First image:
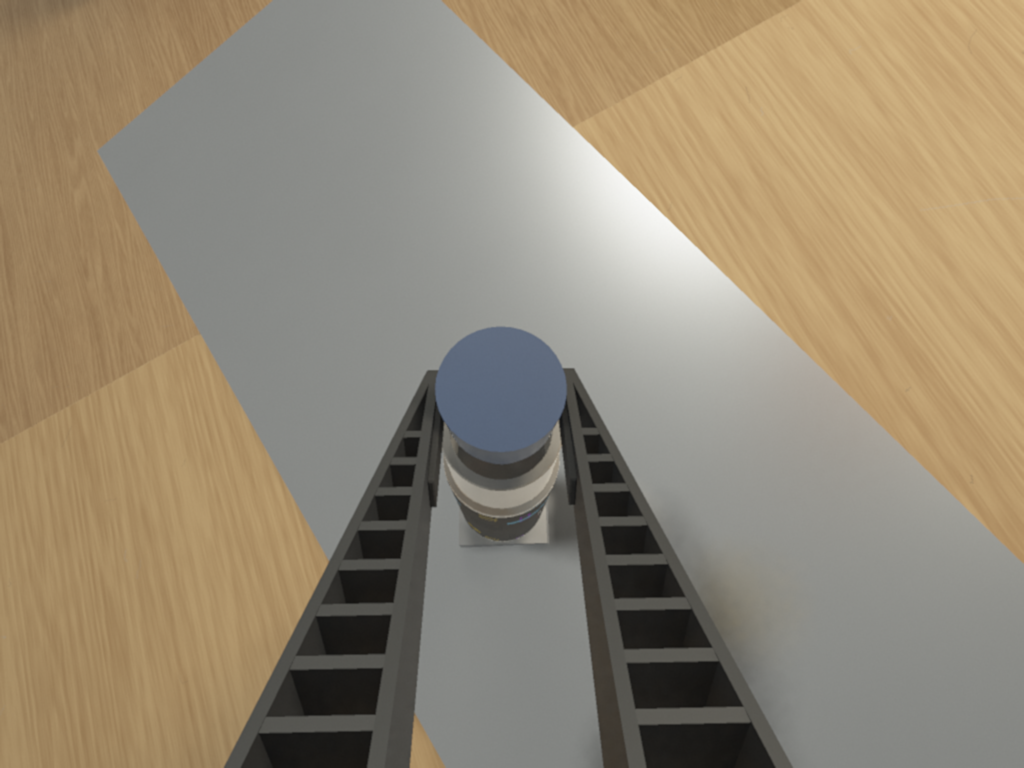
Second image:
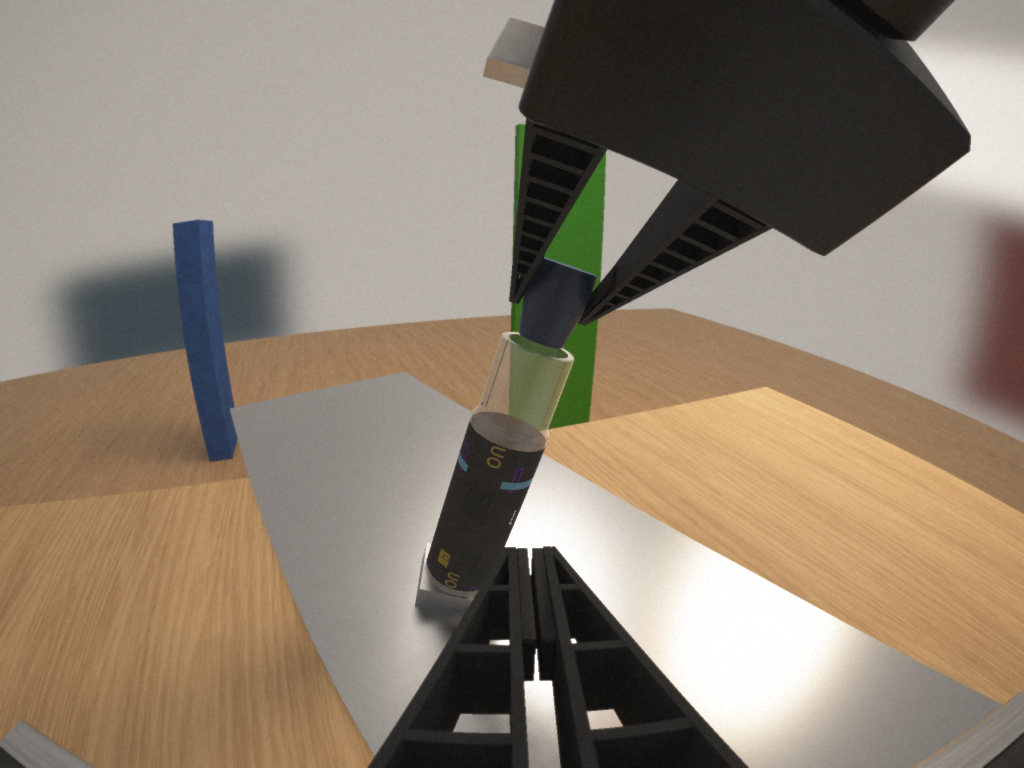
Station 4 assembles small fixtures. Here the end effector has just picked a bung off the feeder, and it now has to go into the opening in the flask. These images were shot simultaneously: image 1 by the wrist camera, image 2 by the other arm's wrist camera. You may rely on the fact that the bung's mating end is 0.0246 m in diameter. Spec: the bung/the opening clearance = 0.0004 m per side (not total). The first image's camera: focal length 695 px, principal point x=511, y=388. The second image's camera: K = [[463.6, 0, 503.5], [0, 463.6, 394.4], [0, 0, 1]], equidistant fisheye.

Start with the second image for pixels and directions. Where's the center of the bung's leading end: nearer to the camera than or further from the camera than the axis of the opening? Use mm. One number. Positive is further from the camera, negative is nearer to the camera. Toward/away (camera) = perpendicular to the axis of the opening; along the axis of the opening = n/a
0.0
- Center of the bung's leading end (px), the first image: x=501, y=425
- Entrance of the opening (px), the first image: x=501, y=428
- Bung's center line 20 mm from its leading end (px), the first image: x=501, y=402
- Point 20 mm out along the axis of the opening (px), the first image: x=500, y=406
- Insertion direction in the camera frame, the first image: [-0.01, 0.29, 0.96]
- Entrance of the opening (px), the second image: x=538, y=345
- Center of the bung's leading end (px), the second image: x=541, y=339
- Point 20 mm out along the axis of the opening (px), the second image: x=554, y=298
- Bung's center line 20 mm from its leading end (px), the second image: x=557, y=292
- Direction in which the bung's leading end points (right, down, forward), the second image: [-0.30, 0.89, 0.33]
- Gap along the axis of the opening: 2.7 mm
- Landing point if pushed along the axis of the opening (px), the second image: x=538, y=345
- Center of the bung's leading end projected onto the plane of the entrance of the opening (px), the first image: x=501, y=428
